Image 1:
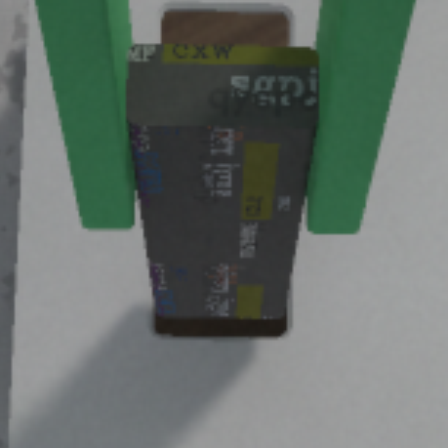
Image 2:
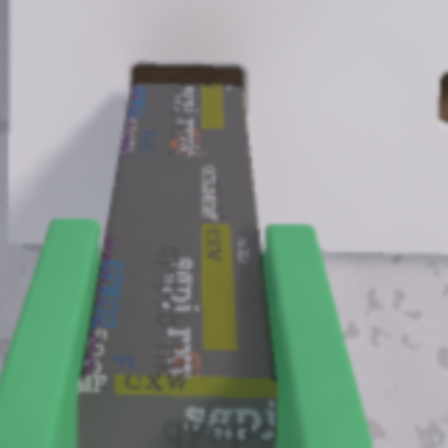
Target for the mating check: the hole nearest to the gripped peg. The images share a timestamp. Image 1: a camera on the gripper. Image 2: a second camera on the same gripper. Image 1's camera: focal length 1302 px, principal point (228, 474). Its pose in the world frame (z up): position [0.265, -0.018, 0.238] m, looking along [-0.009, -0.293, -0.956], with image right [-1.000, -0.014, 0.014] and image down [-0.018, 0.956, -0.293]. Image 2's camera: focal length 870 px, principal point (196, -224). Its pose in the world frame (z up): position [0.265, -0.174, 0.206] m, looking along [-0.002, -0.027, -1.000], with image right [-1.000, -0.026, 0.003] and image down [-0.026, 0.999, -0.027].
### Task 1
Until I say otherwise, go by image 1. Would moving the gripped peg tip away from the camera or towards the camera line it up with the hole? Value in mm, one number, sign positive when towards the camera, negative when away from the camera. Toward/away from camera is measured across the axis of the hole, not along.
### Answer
0.2

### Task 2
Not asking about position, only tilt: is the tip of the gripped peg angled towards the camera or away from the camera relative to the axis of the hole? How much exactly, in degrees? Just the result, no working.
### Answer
0°

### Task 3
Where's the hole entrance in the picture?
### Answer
(220, 304)

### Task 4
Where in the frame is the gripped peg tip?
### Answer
(220, 289)

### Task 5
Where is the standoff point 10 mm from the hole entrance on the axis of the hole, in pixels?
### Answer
(220, 285)

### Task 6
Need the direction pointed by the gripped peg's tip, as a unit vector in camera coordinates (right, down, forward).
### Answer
[-0.01, 0.18, 0.98]

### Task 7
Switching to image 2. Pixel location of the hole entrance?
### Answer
(186, 93)

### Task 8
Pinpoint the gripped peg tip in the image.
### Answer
(186, 109)

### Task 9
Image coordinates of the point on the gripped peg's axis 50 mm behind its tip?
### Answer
(181, 280)

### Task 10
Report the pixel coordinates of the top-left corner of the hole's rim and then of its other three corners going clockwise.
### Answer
(129, 64), (245, 67), (243, 121), (128, 118)

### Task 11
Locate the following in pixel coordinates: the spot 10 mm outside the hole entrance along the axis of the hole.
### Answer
(186, 116)

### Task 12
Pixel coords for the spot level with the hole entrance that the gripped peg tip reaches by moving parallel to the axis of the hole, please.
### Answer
(186, 92)

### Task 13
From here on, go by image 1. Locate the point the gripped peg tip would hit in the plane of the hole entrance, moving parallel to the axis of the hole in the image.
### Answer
(220, 303)
